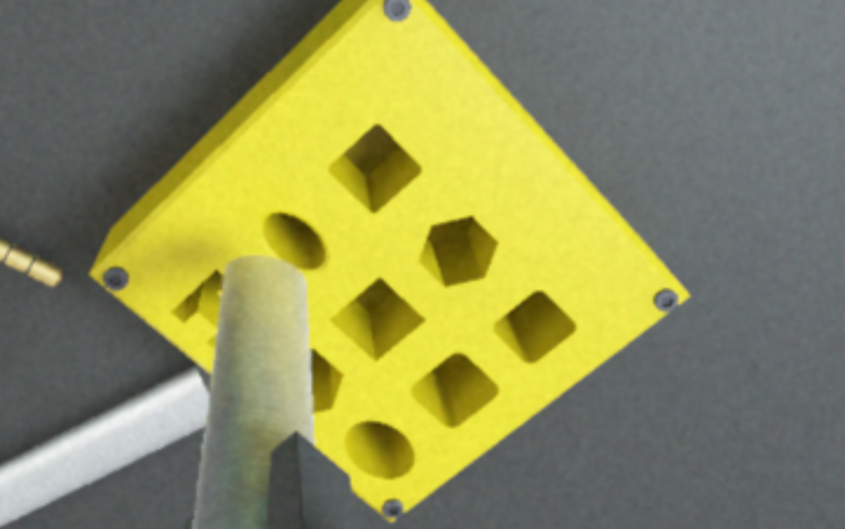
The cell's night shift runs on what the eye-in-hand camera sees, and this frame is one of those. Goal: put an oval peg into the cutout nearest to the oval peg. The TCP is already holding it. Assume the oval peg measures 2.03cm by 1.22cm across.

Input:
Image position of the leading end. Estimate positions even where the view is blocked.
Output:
(265, 278)

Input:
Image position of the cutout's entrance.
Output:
(294, 243)

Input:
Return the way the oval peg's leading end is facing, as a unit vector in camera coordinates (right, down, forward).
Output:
[-0.05, -0.43, 0.90]

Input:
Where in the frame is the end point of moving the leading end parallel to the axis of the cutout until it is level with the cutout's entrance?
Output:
(268, 239)

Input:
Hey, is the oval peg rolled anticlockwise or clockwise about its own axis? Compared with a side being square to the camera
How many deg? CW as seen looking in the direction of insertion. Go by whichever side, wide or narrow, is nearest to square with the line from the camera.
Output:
Clockwise, 13°

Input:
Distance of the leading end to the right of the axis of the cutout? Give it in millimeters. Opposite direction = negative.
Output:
-6.8

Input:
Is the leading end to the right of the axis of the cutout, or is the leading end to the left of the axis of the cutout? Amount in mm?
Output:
Left, 6.8 mm

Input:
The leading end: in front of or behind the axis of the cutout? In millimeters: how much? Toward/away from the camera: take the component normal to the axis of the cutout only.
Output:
In front, 0.7 mm

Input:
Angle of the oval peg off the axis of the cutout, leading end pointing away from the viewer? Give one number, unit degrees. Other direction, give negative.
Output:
-1

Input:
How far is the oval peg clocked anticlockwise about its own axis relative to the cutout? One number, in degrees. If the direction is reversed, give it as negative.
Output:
30

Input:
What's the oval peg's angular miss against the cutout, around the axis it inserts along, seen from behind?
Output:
30 degrees counterclockwise
